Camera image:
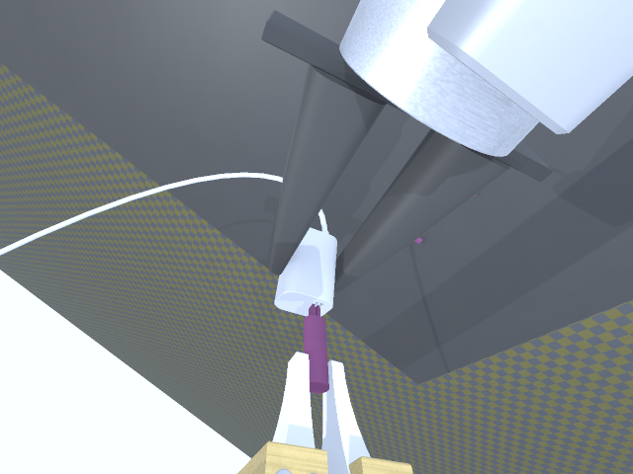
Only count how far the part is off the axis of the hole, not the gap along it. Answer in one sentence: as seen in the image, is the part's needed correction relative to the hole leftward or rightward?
Its needed correction is rightward.
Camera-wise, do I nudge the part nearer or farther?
farther
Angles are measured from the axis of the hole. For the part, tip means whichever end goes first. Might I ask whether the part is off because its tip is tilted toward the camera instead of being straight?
No
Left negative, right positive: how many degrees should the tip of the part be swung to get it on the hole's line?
6°
